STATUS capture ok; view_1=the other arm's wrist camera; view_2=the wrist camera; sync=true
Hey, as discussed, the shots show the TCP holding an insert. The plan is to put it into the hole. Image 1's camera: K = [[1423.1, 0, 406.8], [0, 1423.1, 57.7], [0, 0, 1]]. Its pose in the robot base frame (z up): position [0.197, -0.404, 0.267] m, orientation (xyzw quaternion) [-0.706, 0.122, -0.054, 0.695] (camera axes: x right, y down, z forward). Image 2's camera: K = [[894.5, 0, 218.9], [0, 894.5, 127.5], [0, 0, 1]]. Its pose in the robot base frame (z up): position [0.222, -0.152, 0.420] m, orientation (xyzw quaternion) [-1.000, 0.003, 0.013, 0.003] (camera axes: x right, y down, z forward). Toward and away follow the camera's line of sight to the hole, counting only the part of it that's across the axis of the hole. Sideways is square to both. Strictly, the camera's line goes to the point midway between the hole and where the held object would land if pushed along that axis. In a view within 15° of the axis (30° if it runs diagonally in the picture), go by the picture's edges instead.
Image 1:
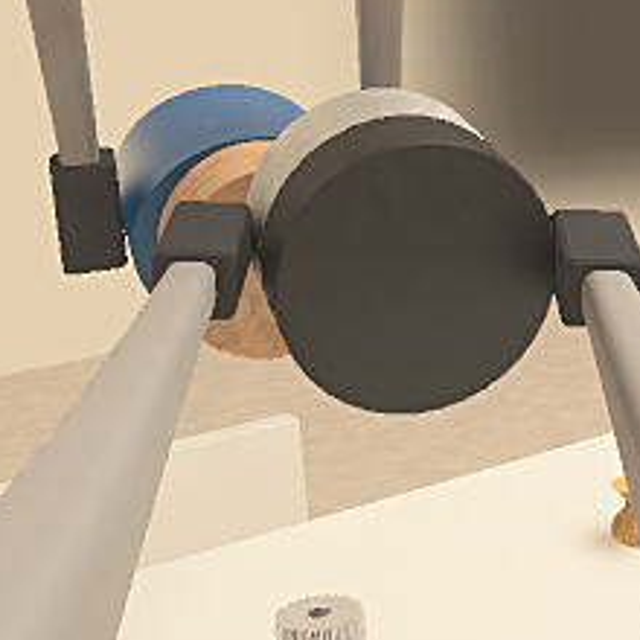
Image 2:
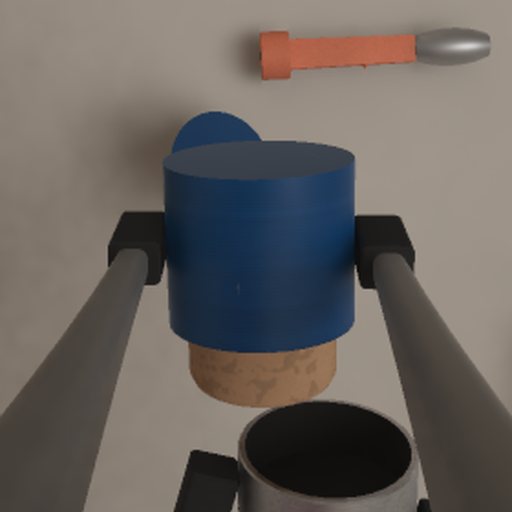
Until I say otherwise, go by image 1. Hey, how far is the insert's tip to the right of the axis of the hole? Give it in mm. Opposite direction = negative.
-15.7
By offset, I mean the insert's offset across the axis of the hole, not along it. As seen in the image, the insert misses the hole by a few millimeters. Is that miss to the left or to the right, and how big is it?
To the left, 15.7 mm
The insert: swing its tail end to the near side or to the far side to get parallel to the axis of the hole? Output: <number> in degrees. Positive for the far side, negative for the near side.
-1.0
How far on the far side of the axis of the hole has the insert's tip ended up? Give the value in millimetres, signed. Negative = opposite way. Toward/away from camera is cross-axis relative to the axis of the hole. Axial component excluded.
4.0
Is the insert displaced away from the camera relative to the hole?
Yes
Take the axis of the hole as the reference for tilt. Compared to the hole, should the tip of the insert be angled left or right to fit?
Left.
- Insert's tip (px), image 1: [273, 265]
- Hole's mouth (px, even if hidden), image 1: [373, 213]
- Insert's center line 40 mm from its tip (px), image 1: [228, 182]
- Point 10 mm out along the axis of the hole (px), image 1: [356, 189]
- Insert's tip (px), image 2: [262, 372]
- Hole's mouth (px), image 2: [327, 445]
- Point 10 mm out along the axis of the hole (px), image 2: [328, 400]
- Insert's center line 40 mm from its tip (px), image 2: [259, 186]
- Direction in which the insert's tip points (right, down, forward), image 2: [0.03, 0.98, 0.21]
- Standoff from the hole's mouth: 10.5 mm
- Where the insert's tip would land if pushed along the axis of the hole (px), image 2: [262, 417]
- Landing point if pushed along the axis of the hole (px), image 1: [286, 294]
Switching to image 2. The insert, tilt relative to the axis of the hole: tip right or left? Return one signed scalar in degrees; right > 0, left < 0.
1.1
